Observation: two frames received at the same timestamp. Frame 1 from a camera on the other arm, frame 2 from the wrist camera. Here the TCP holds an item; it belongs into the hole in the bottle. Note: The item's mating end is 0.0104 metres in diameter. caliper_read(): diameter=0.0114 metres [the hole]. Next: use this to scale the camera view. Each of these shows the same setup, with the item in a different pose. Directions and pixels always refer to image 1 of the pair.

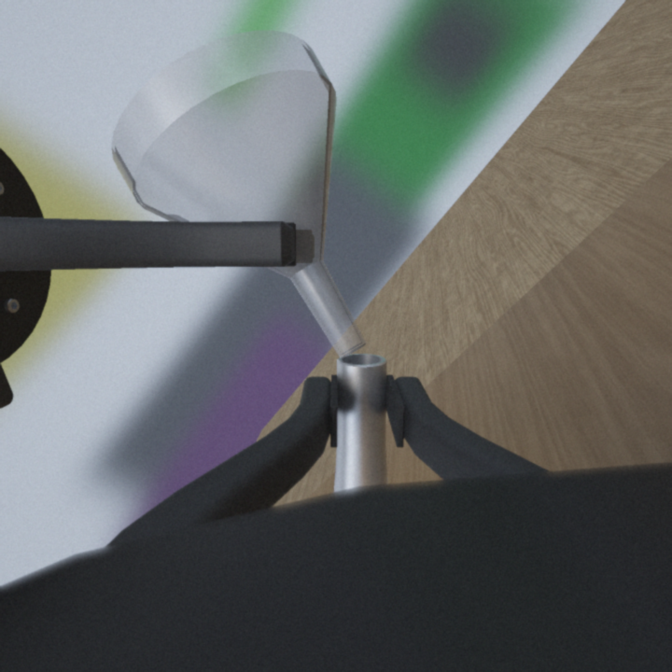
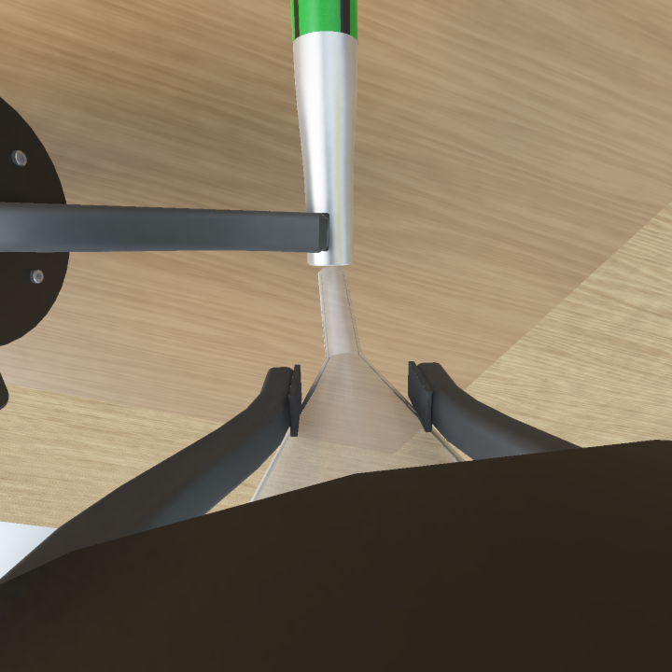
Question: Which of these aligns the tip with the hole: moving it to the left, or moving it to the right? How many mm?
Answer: right, 2.4 mm
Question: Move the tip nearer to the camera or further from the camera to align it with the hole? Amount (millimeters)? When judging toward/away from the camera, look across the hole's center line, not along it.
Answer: nearer, 0.2 mm
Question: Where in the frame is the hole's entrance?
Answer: [361, 359]

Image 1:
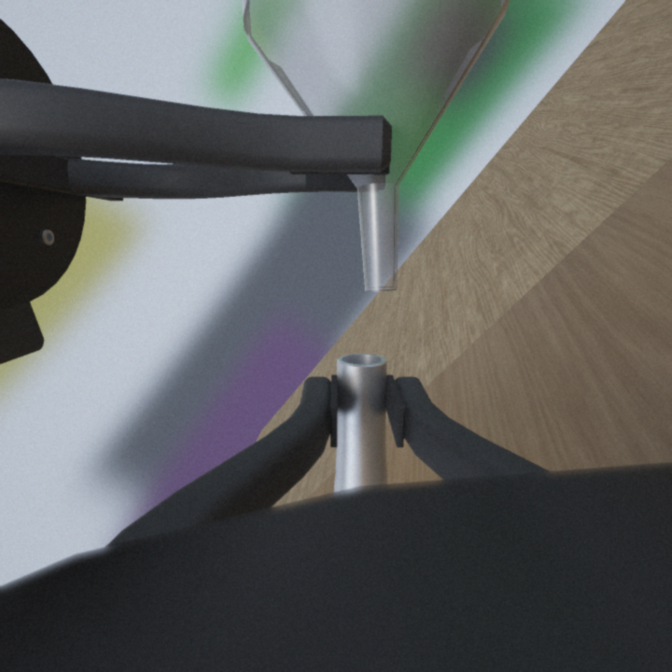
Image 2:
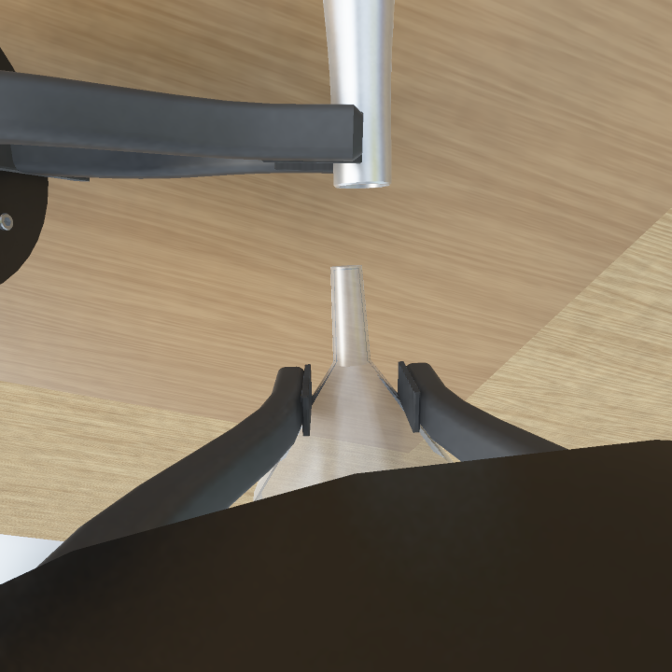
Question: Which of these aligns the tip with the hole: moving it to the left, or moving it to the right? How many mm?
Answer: left, 4.9 mm
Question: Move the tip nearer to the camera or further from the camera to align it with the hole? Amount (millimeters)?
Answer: further, 4.3 mm
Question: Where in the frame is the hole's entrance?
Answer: [361, 359]

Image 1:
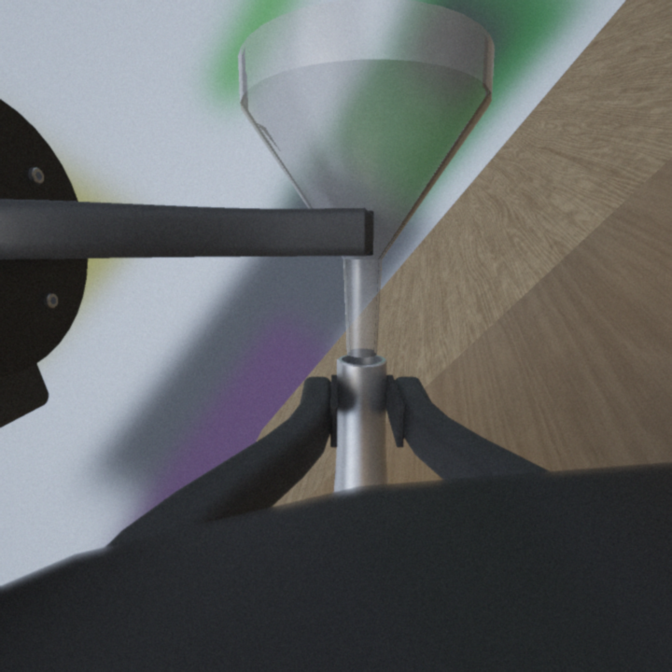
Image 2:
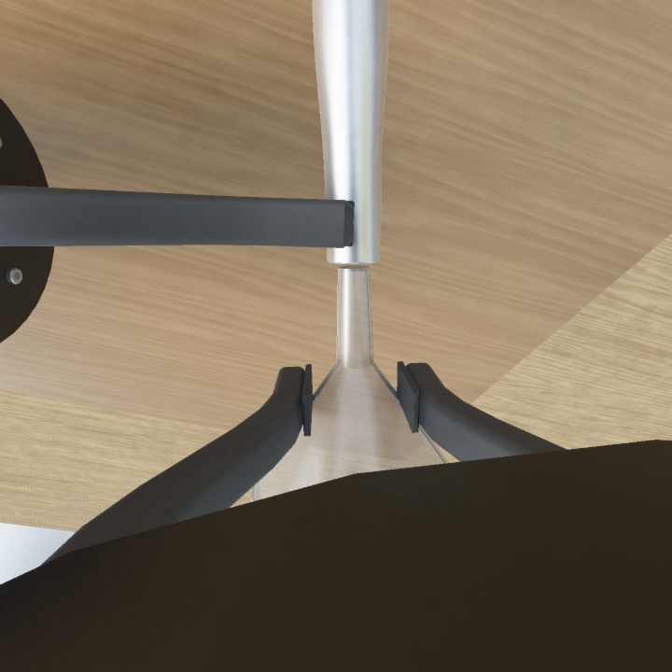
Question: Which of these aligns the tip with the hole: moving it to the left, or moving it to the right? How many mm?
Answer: 0.0 mm
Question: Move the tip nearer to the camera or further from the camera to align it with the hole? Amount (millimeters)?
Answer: 0.0 mm
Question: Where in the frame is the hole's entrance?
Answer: [361, 359]

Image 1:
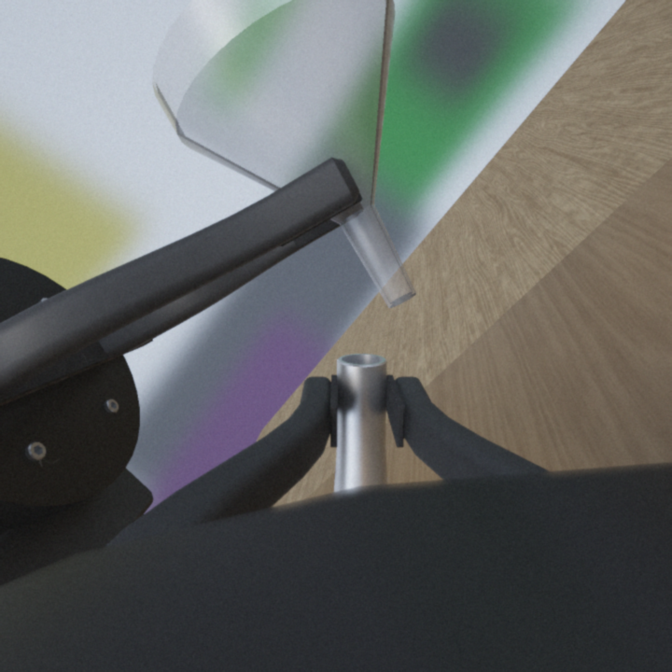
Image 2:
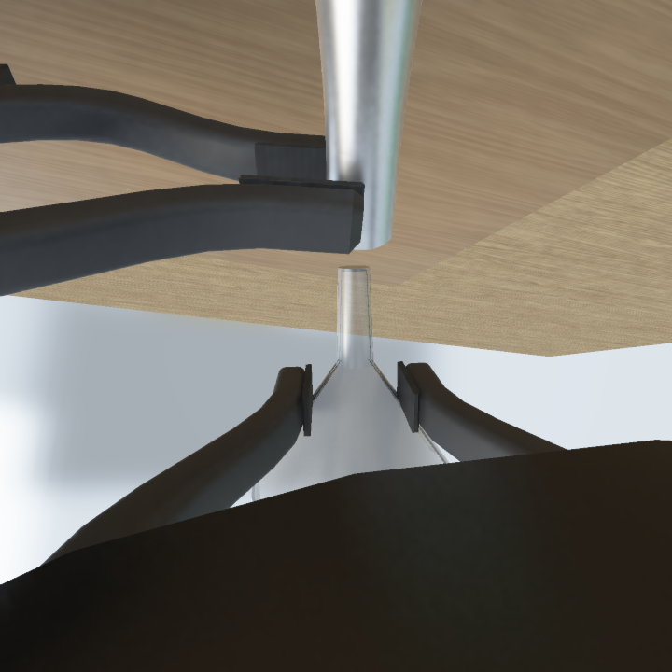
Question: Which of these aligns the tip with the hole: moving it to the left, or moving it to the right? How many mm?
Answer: left, 10.8 mm
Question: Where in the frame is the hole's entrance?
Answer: [361, 359]

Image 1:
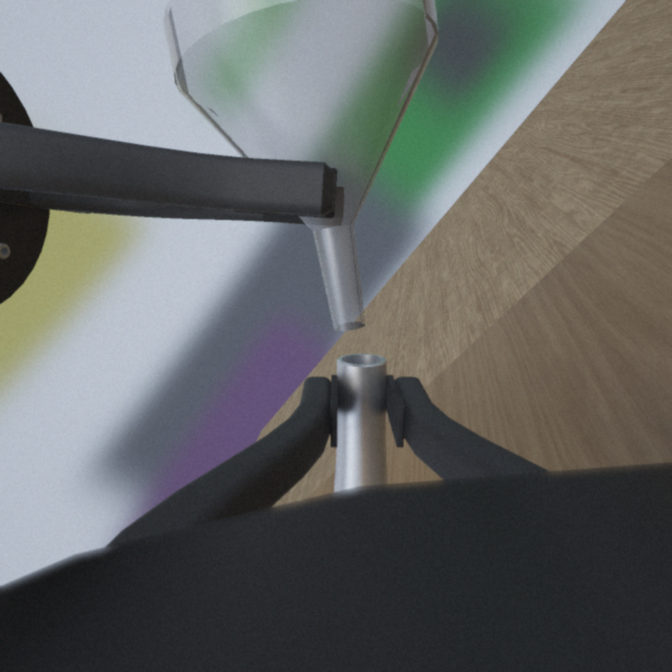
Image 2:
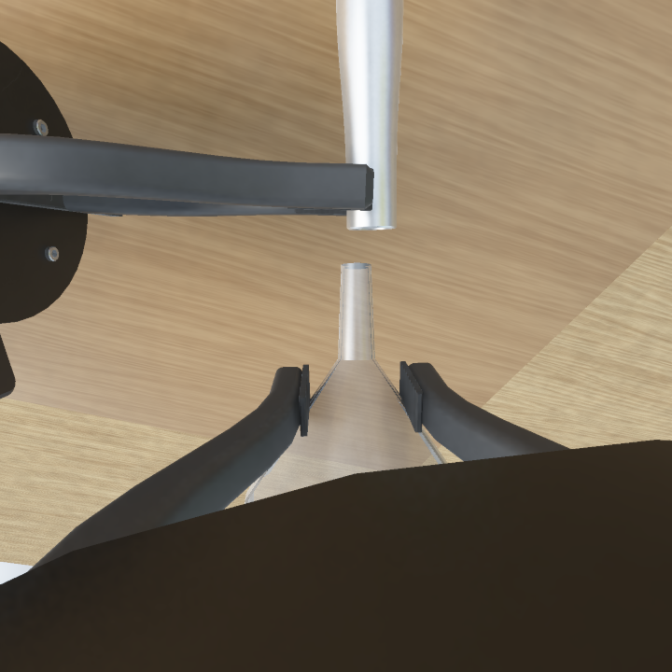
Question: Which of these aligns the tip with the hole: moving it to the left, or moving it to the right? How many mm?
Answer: right, 3.3 mm
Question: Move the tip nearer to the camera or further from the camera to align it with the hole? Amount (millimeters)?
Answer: further, 4.7 mm
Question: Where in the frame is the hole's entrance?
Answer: [361, 359]
